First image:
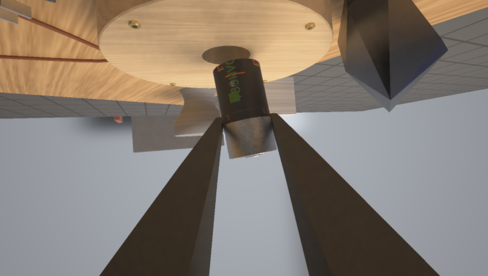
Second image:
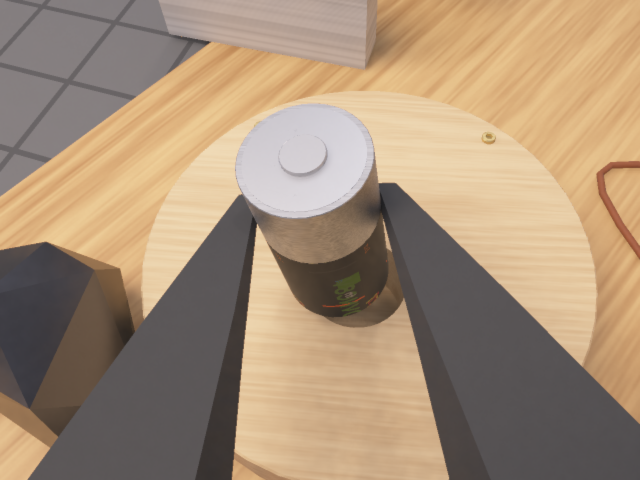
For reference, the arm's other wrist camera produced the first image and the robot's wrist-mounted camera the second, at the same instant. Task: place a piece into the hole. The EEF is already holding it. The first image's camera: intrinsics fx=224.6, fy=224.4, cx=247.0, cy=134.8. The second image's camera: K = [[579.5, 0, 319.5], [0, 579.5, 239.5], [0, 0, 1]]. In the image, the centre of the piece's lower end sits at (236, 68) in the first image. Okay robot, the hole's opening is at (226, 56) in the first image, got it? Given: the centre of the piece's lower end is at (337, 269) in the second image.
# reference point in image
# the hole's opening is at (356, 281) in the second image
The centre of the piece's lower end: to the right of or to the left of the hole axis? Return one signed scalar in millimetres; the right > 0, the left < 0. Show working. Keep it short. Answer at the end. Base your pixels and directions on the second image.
Tip at (337, 269), hole at (356, 281)
Gap along the axis ≈ 9.2 mm
Pushed straight in, it lands at (337, 282)
Its miss has a component of 18.3 px to the left
Scale that way ≈ 2.97 px/mm
Offset = 18.3 / 2.97 = 6.2 mm
Answer: -6.2

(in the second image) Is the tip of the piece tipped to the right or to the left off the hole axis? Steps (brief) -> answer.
Tip at (337, 269)
50 mm back along its center line: (311, 183)
If it were straight, that would be at (334, 175)
The difference has a component of 23.3 px to the left
At about 4.01 px/mm, that's 23.3 / 4.01 = 5.8 mm
Its back end leans asin(5.8 / 50) = 7° that way, so its tip points to the right
Answer: Right

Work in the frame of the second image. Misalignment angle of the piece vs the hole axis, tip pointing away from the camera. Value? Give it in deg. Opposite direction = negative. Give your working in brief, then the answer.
Tip at (337, 269)
50 mm back along its center line: (311, 183)
If it were straight, that would be at (334, 175)
The difference has a component of 7.0 px nearer to the camera
At about 3.22 px/mm, that's 7.0 / 3.22 = 2.2 mm
Its back end leans asin(2.2 / 50) = 3° that way, so its tip points further from the camera
Answer: +3

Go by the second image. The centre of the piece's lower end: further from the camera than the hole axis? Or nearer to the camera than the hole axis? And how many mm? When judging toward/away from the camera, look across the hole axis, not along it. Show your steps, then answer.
The second image: tip at (337, 269), hole at (356, 281)
The first image: tip at (236, 68), hole at (226, 56)
Let g be the gap along the axis, d the offset away from the second image's camera, and s the offset to the right in the second image
s ≈ -6.2 mm
In the second image it looks 3.5 mm out along the axis: 0.45 g + 0.89 d + 0.03 s = 3.5
In the first image it looks 8.4 mm out along the axis: 0.93 g + 0.36 d - 0.01 s = 8.4
Solving: g = 9.2 mm, d = -0.5 mm
Answer: 0.5 mm nearer

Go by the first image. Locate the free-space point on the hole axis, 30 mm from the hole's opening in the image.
(229, 98)

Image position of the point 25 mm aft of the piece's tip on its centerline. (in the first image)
(243, 103)

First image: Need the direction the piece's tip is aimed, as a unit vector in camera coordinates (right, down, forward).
[-0.19, -0.98, 0.06]

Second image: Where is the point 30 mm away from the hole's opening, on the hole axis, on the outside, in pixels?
(357, 234)

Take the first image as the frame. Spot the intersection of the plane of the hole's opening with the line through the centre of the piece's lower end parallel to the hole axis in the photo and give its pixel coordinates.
(235, 55)
